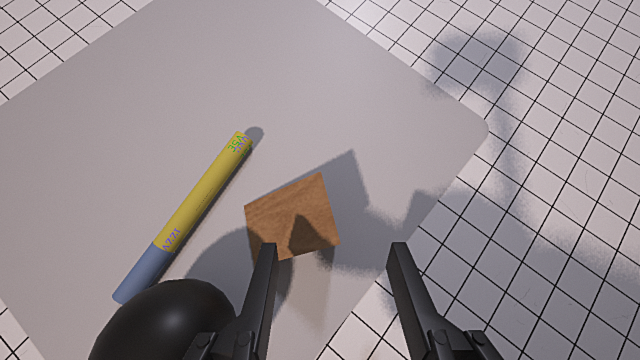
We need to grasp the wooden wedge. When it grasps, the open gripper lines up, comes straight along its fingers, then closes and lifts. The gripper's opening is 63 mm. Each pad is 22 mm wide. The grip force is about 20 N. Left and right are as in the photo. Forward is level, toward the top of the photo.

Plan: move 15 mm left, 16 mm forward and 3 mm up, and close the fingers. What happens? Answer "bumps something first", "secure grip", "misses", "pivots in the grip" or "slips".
slips

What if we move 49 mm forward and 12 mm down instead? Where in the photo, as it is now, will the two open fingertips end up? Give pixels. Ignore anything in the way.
(284, 178) and (378, 178)

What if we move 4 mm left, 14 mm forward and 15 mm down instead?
(275, 231) and (373, 231)

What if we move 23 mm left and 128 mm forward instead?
(254, 66) and (343, 67)

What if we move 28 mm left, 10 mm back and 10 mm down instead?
(232, 273) and (338, 272)

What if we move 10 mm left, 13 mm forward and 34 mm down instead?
(271, 234) and (359, 234)

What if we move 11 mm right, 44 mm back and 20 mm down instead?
(297, 331) and (402, 330)

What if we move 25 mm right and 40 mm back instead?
(322, 335) and (441, 334)
